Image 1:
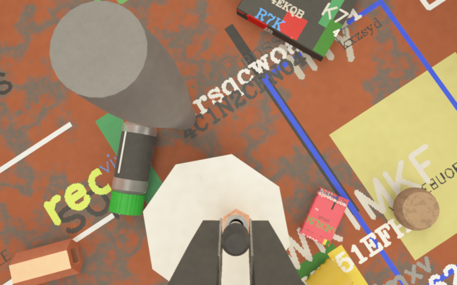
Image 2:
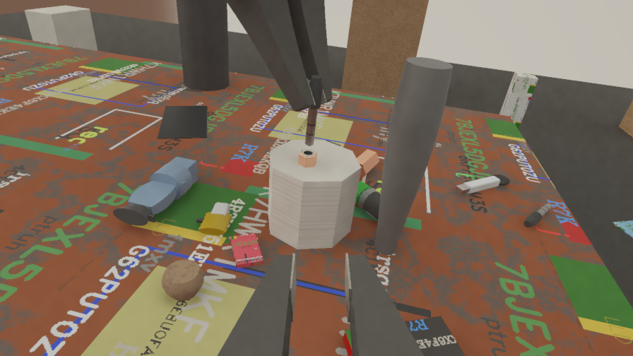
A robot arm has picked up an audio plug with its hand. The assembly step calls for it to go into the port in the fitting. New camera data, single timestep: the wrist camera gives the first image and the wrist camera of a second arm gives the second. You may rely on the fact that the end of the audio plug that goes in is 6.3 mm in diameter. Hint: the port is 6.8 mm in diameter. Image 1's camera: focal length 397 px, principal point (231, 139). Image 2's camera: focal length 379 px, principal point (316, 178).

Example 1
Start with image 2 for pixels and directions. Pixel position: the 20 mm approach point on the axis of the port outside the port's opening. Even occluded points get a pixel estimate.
(310, 127)
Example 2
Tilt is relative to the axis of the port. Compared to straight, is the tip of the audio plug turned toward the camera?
No
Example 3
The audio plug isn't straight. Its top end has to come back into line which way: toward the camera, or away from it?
away
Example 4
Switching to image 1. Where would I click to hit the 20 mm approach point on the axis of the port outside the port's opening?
(234, 233)
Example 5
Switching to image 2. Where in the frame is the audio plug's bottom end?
(309, 144)
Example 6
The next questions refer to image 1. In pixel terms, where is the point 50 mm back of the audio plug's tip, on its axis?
(235, 243)
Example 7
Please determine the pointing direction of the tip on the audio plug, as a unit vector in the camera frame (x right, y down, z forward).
[0.01, 0.13, 0.99]
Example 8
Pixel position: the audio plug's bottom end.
(235, 228)
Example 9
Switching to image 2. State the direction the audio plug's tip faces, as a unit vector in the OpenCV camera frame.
[-0.11, 0.83, 0.55]
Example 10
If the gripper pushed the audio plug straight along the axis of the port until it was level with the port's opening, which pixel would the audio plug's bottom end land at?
(308, 152)
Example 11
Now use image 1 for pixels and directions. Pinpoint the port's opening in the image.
(236, 226)
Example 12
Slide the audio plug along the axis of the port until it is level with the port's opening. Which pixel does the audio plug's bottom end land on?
(236, 226)
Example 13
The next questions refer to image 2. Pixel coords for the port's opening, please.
(308, 152)
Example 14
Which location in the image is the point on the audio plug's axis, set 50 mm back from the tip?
(316, 77)
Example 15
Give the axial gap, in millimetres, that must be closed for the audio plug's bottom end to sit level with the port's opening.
6.8 mm
